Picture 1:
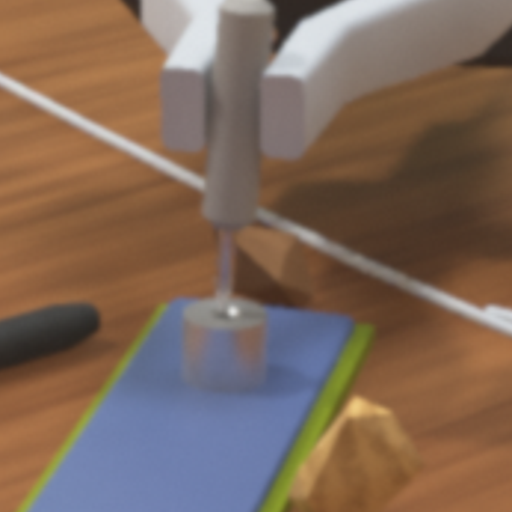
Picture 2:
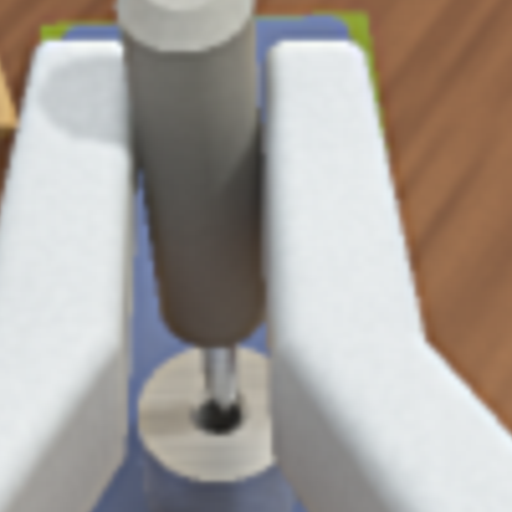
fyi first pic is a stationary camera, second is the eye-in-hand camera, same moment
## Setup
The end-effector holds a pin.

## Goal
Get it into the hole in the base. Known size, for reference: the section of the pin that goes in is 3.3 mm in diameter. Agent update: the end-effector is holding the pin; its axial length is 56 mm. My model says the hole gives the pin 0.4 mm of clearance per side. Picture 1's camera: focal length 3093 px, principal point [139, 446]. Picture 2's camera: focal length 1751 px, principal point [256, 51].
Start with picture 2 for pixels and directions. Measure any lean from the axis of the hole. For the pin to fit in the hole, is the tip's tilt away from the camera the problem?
Yes

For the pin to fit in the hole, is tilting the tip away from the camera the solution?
No

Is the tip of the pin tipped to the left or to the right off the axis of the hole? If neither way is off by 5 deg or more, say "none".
none

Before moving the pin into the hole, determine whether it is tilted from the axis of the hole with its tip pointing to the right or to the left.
Right
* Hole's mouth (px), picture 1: [225, 313]
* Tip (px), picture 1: [221, 312]
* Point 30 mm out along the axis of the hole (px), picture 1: [230, 150]
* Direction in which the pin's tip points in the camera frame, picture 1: [-0.07, 0.93, 0.35]
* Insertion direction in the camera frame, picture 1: [-0.02, 0.91, 0.40]
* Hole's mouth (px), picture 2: [218, 410]
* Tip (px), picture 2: [225, 409]
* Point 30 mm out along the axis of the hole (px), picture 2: [210, 194]
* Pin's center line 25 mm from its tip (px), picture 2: [209, 250]
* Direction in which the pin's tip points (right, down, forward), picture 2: [0.04, 0.67, 0.74]
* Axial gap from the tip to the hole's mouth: 0.2 mm
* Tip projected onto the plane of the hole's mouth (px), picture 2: [225, 411]
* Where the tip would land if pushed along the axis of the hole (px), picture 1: [221, 313]
